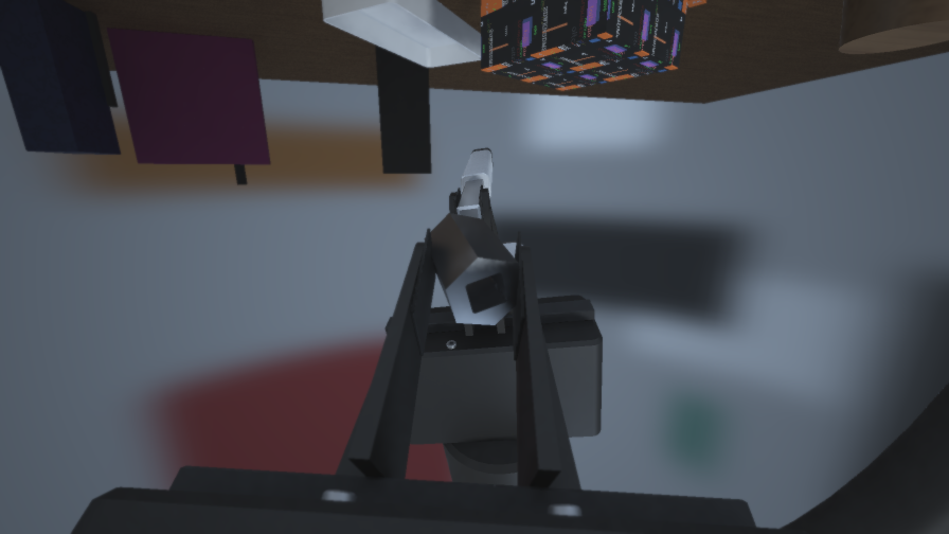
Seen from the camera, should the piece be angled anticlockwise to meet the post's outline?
No
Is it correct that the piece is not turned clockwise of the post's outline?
Yes
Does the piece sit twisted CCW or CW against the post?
It sits twisted 5° CCW.
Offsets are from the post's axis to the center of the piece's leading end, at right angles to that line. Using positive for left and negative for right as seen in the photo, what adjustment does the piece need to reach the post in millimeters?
-2.1 mm
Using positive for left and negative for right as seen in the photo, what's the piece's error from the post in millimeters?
+2.1 mm
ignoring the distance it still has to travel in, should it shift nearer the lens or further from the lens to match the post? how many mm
further from the lens, 0.9 mm
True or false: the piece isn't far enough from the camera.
True
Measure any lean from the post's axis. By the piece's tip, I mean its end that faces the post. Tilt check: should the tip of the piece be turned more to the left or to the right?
right
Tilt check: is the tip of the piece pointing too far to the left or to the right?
left
